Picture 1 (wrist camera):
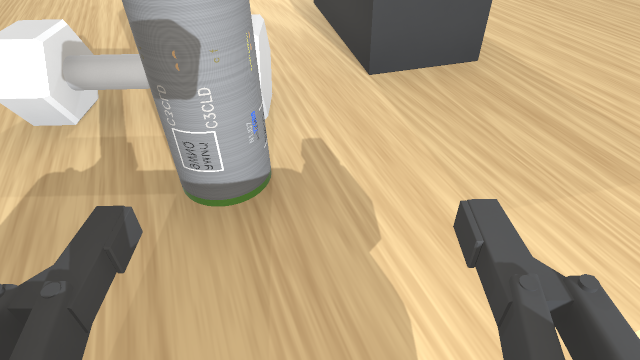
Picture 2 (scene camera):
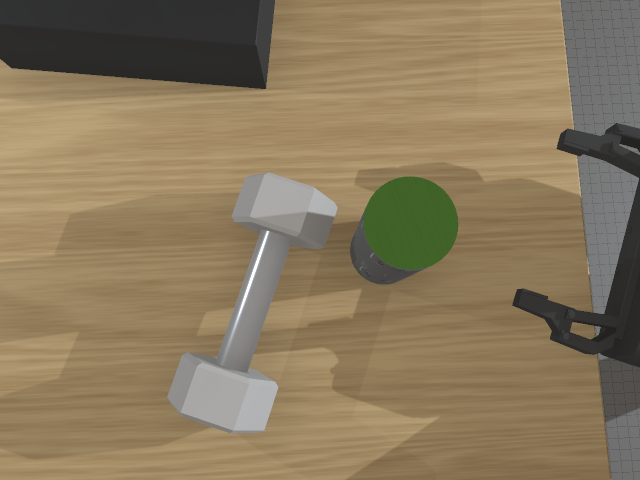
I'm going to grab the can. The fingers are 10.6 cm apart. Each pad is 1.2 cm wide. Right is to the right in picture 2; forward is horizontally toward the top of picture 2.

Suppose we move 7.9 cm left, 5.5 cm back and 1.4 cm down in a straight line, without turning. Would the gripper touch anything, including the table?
No.
